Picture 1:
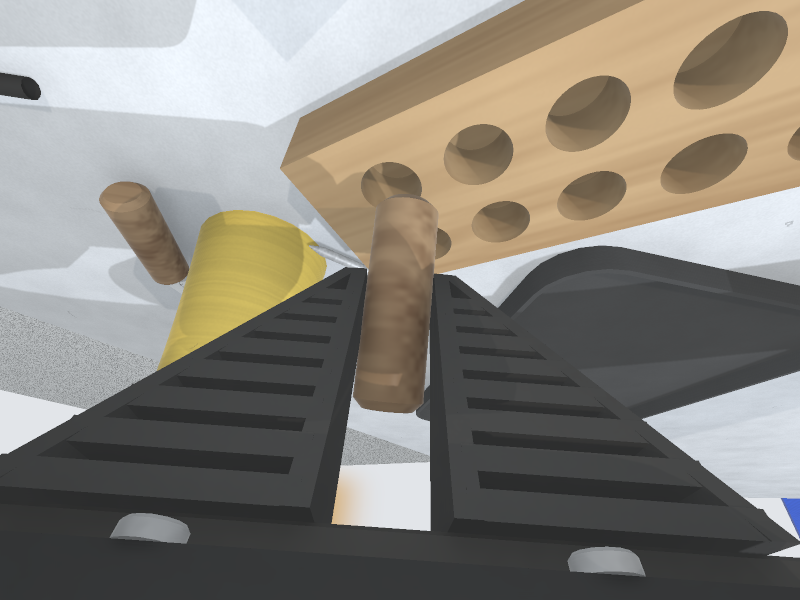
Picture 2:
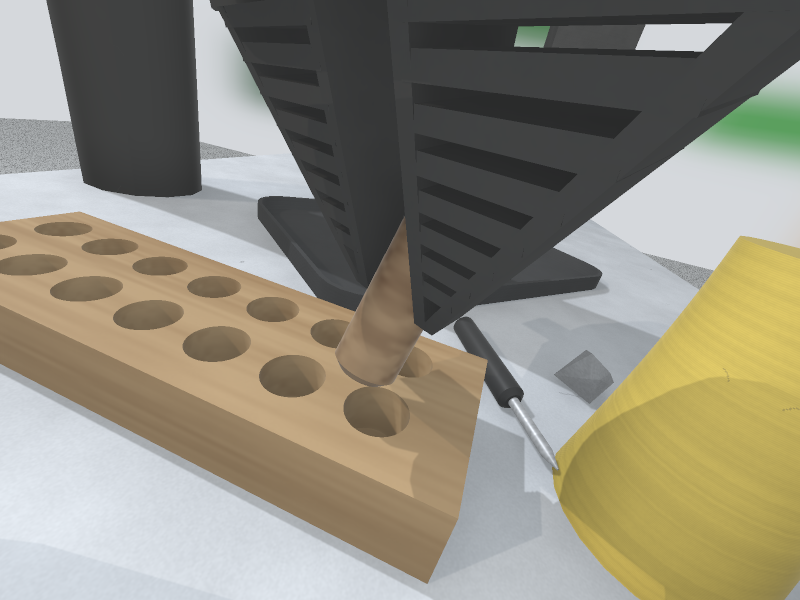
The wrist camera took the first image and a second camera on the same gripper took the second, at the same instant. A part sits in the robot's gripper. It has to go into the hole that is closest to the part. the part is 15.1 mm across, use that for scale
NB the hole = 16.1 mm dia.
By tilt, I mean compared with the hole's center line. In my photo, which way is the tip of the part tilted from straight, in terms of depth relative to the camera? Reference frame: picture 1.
Toward the camera

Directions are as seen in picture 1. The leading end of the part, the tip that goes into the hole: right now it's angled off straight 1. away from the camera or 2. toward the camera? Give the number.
2

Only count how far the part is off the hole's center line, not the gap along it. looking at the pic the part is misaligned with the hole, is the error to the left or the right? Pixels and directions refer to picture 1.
to the right

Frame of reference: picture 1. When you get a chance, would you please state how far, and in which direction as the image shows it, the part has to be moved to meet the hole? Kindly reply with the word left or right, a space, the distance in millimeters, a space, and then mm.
left 4.5 mm

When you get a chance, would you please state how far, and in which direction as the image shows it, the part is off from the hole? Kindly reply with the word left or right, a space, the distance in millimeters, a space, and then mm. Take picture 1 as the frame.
right 4.5 mm

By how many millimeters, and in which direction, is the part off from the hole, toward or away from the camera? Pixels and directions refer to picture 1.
3.2 mm toward the camera

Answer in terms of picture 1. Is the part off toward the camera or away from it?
toward

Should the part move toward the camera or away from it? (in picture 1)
away
